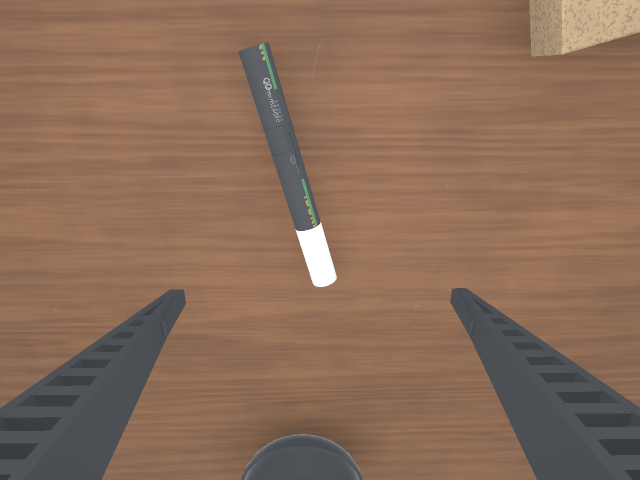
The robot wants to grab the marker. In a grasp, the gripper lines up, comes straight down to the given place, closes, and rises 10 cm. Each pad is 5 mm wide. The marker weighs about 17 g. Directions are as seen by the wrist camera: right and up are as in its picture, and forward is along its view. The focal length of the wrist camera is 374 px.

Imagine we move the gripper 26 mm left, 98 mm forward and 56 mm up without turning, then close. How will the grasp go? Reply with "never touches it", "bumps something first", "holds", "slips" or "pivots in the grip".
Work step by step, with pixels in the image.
Open fingertips: (200, 176) and (349, 176)
Their height above the table: 3 mm
Way in: clear.
The fingers overlap it by 14 mm from their tips.
Width at the pads: 16 mm
Once gripped, the pads press on it about 10° from head-on.
Weight: about 17 g
Center of mass: (294, 179), 0 mm horizontally from the middle of where it's gripped
The pads can hold that.
Answer: holds

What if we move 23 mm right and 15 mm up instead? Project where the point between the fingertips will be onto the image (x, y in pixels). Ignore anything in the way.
(386, 251)

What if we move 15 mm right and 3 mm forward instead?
(361, 294)

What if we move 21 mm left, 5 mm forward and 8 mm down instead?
(256, 315)

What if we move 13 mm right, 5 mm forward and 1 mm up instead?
(356, 291)
